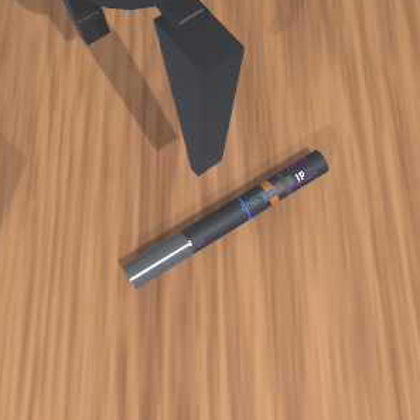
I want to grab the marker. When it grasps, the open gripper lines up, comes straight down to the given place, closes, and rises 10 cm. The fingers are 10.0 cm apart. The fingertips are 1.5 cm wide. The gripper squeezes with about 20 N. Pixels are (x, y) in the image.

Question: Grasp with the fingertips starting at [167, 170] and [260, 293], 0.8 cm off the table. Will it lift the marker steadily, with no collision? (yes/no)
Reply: yes
